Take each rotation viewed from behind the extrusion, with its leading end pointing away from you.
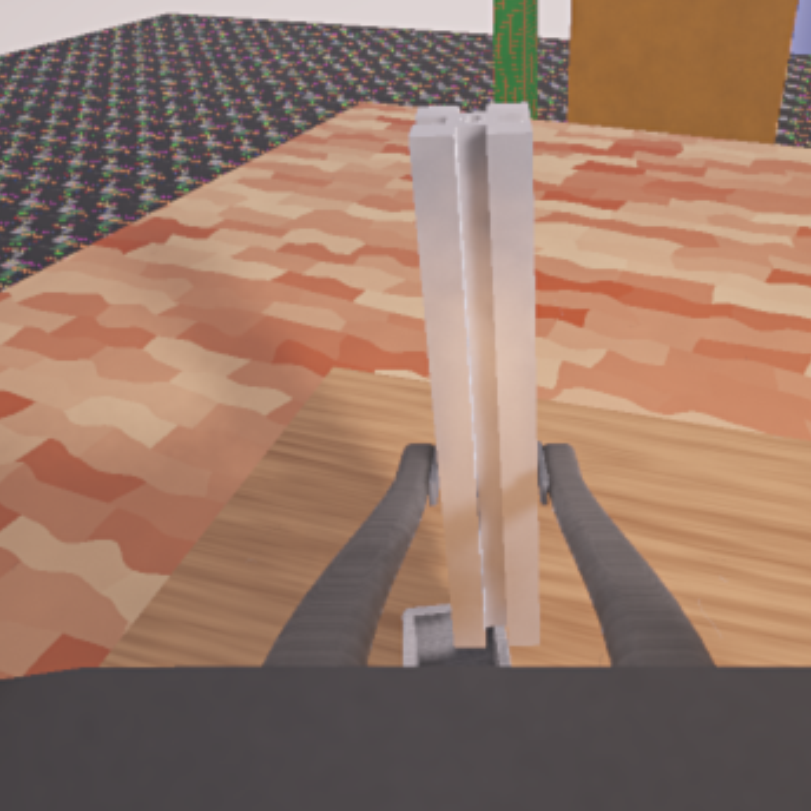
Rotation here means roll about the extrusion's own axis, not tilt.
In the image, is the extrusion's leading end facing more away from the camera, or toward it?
away
